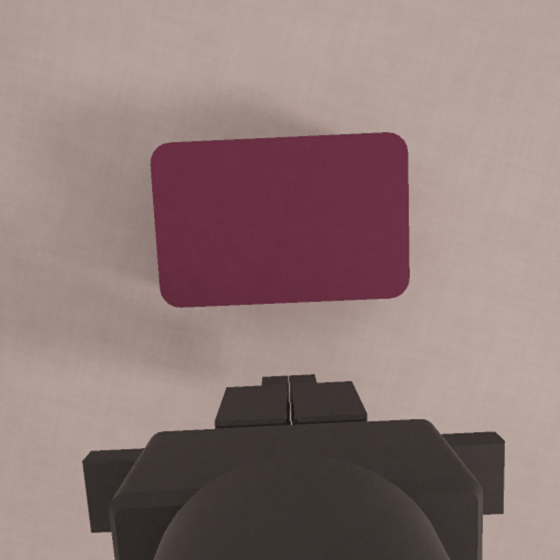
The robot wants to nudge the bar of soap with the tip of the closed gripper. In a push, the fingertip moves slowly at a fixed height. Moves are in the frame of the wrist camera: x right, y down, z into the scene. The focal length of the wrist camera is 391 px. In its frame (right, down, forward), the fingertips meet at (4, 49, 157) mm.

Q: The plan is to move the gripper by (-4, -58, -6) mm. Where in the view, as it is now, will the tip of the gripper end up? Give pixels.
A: (280, 258)

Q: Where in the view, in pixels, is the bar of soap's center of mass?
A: (281, 223)

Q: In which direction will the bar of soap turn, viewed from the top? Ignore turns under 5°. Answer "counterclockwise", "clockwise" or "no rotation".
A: no rotation

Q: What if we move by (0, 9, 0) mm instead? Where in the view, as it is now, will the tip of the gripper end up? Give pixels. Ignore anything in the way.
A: (290, 424)

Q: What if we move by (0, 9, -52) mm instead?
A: (294, 495)

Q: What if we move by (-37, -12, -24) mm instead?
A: (184, 390)

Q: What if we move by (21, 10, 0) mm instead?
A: (343, 428)

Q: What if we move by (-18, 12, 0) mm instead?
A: (246, 432)
